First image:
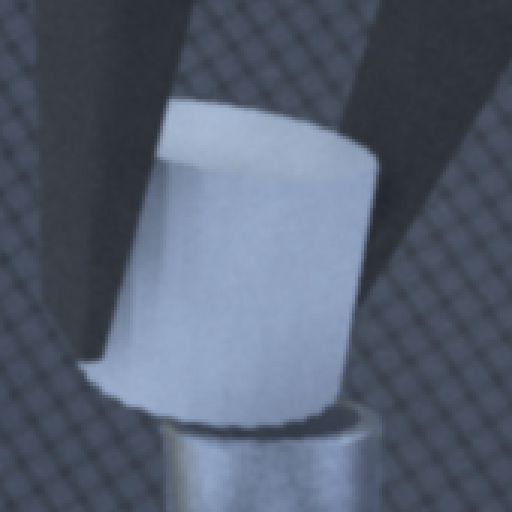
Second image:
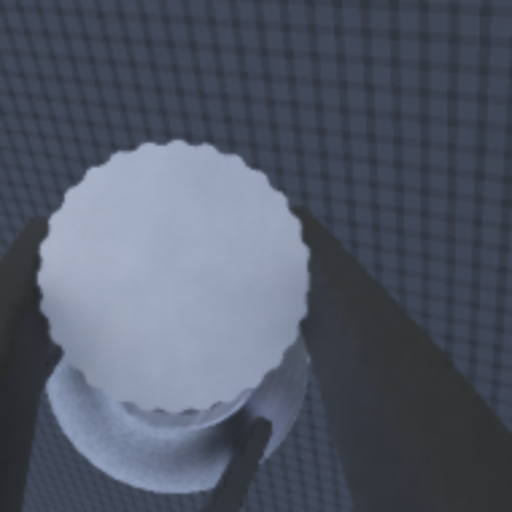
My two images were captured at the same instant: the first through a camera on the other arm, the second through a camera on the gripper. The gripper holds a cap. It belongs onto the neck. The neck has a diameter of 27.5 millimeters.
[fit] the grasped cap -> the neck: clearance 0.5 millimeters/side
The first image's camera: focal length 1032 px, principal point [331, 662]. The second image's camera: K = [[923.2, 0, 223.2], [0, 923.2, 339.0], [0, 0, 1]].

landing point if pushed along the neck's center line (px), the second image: [169, 268]
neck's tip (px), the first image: [272, 416]
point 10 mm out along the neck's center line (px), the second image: [181, 338]
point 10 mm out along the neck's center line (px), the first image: [270, 334]
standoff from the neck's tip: 4 mm
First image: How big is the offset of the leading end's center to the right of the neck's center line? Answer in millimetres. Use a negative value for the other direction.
-7
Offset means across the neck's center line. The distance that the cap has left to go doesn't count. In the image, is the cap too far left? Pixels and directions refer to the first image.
Yes
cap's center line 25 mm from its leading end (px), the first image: [230, 162]
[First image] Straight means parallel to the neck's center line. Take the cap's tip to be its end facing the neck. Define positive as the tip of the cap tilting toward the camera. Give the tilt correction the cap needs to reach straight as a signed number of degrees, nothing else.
11
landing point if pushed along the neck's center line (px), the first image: [213, 400]
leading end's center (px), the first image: [211, 367]
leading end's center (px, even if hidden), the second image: [169, 263]
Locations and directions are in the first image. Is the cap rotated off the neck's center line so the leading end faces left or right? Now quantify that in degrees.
left, 8°
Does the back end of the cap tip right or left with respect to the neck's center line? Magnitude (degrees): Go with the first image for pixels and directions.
right, 8°
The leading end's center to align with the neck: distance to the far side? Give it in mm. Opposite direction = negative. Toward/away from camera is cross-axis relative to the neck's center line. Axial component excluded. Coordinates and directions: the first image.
-10
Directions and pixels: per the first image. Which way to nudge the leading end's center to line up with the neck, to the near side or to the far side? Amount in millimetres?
near side, 10 mm
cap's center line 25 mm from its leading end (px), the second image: [175, 278]
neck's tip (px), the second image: [180, 343]
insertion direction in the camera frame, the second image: [-0.06, 0.09, 0.99]
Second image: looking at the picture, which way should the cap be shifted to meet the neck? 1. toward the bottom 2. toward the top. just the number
1
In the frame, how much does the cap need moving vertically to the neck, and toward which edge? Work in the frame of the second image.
12 mm, toward the bottom edge
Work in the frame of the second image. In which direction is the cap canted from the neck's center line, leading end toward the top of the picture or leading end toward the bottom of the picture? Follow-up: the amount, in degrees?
up, 14°
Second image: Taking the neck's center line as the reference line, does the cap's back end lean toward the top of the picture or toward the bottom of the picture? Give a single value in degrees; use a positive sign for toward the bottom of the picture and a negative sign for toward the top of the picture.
14
